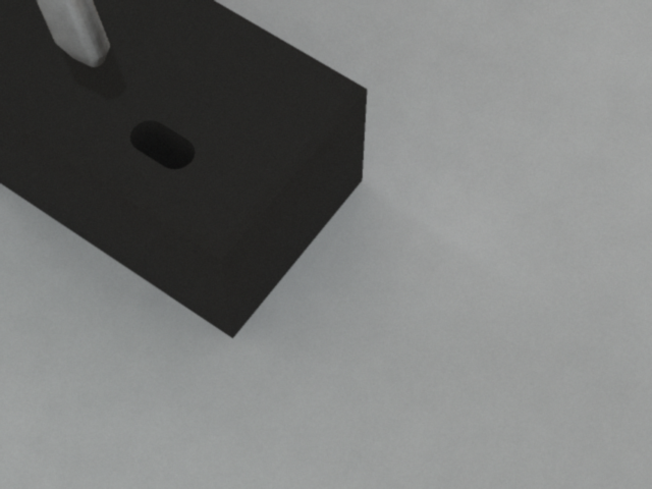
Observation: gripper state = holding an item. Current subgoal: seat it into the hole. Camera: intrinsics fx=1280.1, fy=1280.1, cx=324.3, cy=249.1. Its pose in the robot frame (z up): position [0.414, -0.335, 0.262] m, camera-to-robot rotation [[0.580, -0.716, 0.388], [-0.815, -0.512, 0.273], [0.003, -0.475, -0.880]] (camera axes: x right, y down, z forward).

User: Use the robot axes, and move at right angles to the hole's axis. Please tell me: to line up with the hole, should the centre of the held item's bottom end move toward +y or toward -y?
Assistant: -y
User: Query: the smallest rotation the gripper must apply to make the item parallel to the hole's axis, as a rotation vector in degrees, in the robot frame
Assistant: [9, 0, 0]
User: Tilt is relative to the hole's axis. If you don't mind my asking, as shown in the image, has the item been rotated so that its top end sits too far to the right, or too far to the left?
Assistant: Its top end sits 5.9° too far to the left.
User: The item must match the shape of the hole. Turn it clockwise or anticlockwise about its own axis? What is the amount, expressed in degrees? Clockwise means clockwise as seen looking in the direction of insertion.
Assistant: 1.8 deg clockwise
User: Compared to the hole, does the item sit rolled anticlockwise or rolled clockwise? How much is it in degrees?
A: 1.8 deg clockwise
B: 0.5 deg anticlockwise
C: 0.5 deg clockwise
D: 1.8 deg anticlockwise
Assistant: D
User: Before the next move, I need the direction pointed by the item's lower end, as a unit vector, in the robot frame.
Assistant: [0.00, -0.16, -0.99]
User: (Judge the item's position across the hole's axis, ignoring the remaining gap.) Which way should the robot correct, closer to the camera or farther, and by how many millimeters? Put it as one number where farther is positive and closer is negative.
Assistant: -9.6 mm
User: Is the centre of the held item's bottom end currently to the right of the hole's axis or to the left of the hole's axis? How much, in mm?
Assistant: 9.9 mm left
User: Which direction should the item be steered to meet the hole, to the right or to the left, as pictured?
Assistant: It should be steered to the right.
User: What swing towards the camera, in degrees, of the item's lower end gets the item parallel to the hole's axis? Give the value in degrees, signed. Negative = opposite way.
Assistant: -7.0
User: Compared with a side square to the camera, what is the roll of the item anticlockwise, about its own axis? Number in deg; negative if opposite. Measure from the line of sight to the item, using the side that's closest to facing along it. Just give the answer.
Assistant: 33.6
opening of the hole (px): (162, 144)
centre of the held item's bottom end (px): (87, 56)
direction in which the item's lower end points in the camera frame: [0.13, 0.55, 0.83]
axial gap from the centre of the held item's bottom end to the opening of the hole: 19.1 mm
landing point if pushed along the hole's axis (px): (103, 115)
